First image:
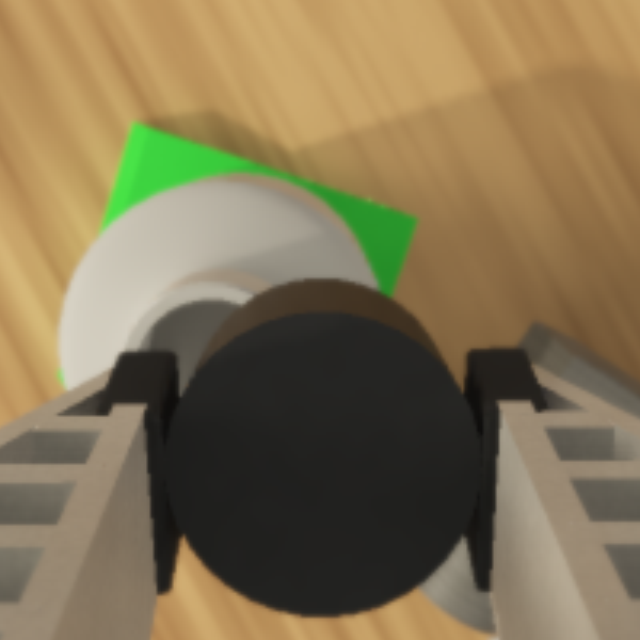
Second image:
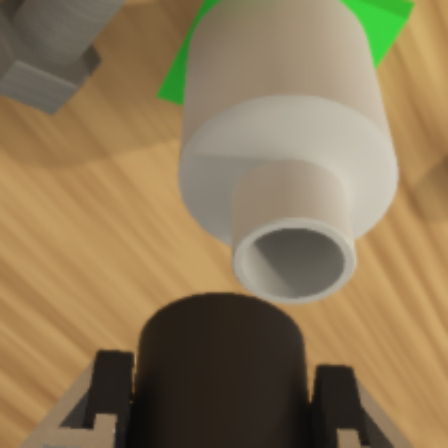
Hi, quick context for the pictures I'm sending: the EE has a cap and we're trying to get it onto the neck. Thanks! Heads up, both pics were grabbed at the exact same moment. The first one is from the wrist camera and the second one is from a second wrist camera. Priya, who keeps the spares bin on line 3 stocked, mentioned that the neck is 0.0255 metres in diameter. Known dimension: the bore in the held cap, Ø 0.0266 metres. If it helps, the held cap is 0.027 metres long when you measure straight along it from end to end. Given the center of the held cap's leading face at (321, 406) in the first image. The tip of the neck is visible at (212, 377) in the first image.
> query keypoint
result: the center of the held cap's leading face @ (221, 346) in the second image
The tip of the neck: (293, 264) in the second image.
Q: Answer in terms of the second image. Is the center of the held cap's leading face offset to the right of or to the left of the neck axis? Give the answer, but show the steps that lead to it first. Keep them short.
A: Leading end at (221, 346), neck at (293, 264)
Gap along the axis ≈ 19.3 mm
Pushed straight on, it lands at (222, 259)
Its miss has a component of 70.4 px to the left
Scale that way ≈ 4.92 px/mm
Offset = 70.4 / 4.92 = 14.3 mm
Final answer: left

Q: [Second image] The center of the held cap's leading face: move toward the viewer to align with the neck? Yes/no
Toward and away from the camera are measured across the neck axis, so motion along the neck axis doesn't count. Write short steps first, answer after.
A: The second image: leading end at (221, 346), neck at (293, 264)
The first image: leading end at (321, 406), neck at (212, 377)
Let g be the gap along the axis, d the offset away from the second image's camera, and s the offset to the right in the second image
s ≈ -14.3 mm
In the second image it looks 13.4 mm out along the axis: 0.77 g + 0.64 d + 0.03 s = 13.4
In the first image it looks -1.8 mm out along the axis: 0.21 g - 0.84 d + 0.5 s = -1.8
Solving: g = 19.3 mm, d = -1.6 mm
Final answer: no

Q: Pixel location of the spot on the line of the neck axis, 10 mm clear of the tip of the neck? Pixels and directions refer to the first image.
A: (205, 392)

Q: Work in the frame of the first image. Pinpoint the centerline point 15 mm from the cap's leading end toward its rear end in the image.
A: (322, 437)

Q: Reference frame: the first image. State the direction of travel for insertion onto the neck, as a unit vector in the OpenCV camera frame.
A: [0.00, -0.17, 0.99]

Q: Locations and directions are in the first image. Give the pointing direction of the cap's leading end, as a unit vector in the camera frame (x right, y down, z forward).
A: [0.01, -0.18, 0.98]

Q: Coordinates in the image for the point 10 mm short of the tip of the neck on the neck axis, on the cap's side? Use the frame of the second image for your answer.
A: (296, 307)

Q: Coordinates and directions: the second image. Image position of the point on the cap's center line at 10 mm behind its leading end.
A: (220, 400)

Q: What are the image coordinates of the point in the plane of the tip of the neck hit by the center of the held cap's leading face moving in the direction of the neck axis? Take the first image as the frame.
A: (320, 374)
